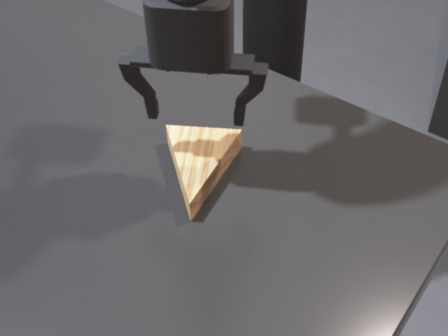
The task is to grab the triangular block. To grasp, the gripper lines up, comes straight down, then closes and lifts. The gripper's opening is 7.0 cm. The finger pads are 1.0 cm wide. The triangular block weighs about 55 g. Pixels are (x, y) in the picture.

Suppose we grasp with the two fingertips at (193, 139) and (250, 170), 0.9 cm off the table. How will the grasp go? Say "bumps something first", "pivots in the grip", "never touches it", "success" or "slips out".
bumps something first
